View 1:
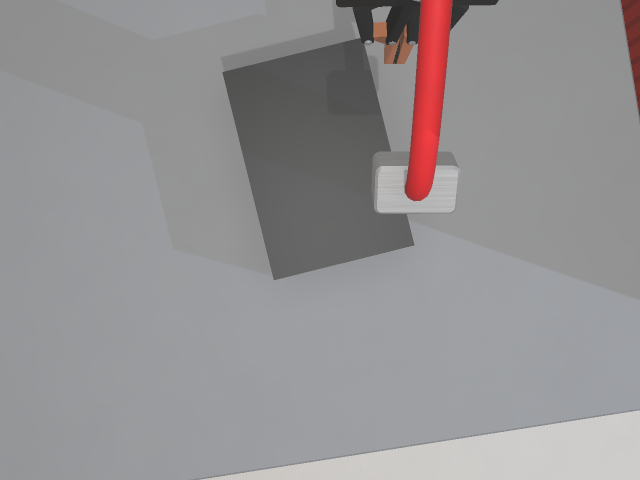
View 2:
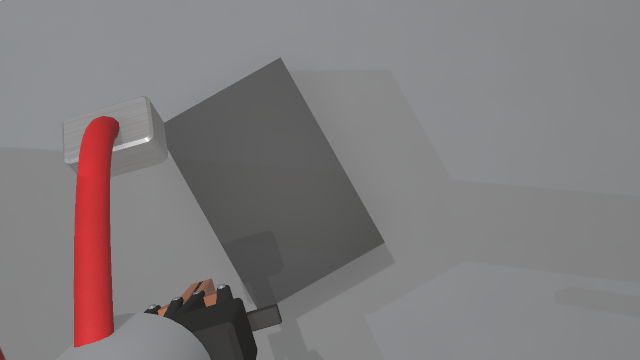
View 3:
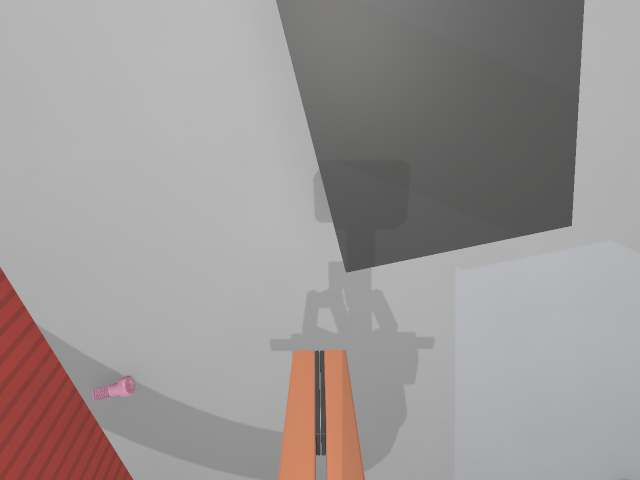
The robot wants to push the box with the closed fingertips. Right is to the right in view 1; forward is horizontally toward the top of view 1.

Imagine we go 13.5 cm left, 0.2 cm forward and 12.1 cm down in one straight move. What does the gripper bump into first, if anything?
The box
